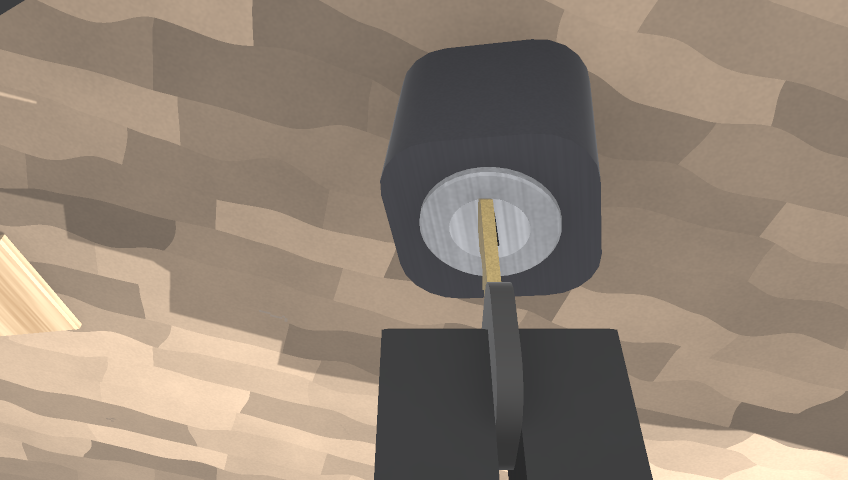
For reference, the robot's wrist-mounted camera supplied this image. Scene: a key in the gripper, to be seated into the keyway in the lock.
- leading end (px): (484, 203)
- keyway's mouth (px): (489, 229)
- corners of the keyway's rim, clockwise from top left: (479, 212), (494, 211), (499, 245), (484, 246)
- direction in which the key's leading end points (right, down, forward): [0.00, -0.70, 0.71]
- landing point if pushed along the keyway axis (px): (484, 202)
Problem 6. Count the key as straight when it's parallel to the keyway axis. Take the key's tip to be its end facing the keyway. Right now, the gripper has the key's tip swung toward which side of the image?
Left
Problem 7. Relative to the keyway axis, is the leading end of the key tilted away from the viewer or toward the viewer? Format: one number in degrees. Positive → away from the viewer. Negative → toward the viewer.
-1
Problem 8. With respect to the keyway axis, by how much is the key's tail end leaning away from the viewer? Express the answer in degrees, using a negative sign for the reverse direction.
1
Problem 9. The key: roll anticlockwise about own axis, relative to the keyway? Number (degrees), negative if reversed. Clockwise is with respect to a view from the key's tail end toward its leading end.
-10
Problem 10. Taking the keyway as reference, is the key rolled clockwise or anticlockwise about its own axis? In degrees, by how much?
10° clockwise
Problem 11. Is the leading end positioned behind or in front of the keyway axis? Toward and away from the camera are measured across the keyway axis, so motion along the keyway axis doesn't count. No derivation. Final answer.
in front
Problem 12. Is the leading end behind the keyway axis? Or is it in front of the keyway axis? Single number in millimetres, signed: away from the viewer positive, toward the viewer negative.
-5.6
